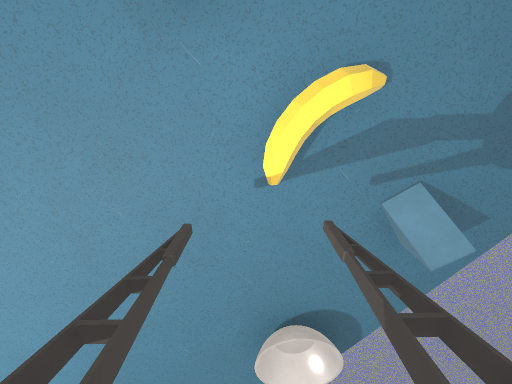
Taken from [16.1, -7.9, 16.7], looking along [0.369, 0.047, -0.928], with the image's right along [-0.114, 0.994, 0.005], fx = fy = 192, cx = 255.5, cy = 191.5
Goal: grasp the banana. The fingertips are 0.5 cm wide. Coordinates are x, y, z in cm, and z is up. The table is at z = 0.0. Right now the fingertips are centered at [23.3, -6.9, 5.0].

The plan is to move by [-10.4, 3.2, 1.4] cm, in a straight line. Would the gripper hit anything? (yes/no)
no
